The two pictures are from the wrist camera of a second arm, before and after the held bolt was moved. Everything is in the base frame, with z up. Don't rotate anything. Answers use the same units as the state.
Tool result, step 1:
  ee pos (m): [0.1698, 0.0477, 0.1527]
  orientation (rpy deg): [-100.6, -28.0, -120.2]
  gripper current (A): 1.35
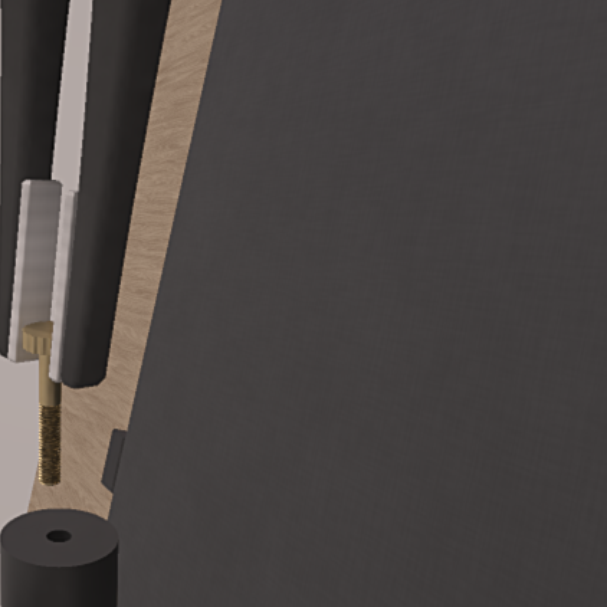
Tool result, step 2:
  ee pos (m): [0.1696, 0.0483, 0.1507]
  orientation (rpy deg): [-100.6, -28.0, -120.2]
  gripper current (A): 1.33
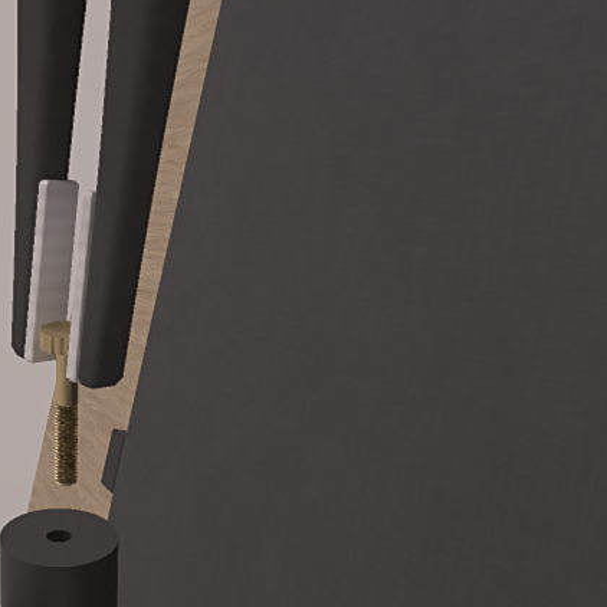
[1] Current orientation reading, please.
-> [-100.6, -28.0, -120.2]
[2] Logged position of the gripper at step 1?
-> [0.1698, 0.0477, 0.1527]
